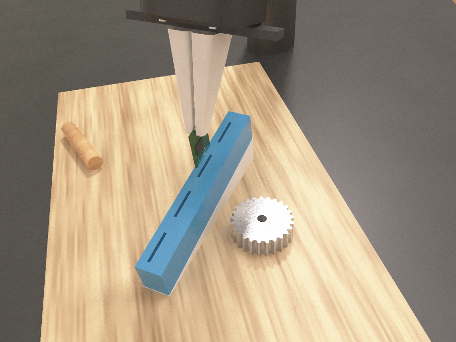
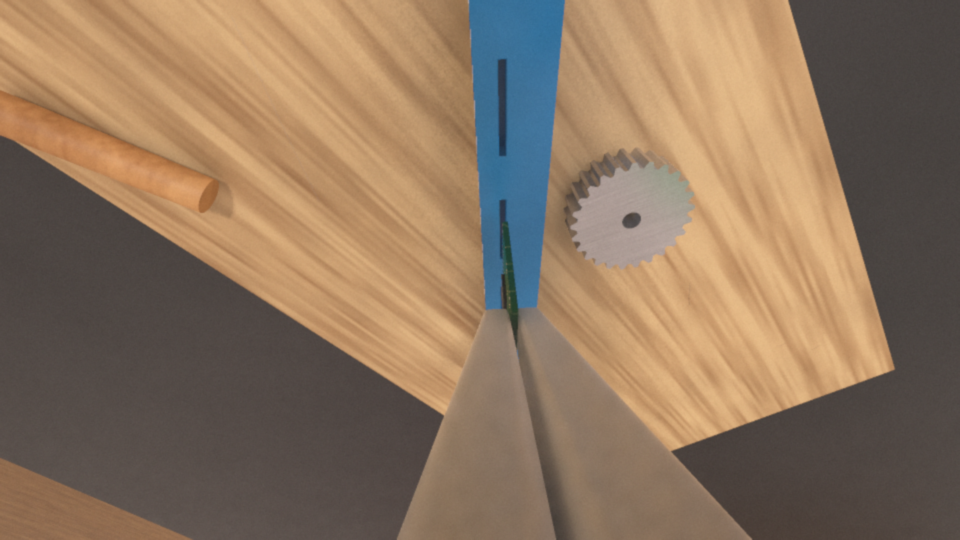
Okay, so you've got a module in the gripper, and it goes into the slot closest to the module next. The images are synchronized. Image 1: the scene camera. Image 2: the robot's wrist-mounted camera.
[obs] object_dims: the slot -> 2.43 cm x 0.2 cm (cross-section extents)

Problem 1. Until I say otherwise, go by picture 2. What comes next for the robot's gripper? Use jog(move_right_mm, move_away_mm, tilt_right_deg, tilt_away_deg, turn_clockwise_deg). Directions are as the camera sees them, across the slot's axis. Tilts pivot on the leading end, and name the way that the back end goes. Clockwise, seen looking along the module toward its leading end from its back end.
jog(0.0, 0.0, 0, 0, 0)
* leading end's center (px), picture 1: [203, 156]
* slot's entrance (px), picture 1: [204, 165]
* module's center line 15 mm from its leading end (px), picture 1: [200, 142]
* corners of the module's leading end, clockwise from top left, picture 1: [208, 145], [210, 146], [197, 168], [195, 167]
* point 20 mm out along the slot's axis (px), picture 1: [201, 147]
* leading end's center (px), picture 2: [505, 252]
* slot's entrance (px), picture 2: [503, 231]
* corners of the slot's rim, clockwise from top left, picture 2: [499, 200], [506, 199], [506, 258], [500, 259]
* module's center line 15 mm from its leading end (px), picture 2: [508, 289]
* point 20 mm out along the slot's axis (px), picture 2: [507, 275]
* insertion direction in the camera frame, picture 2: [-0.02, -0.70, 0.71]
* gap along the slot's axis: 0.010 m
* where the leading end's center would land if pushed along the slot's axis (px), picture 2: [503, 231]
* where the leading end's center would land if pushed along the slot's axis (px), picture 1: [204, 165]
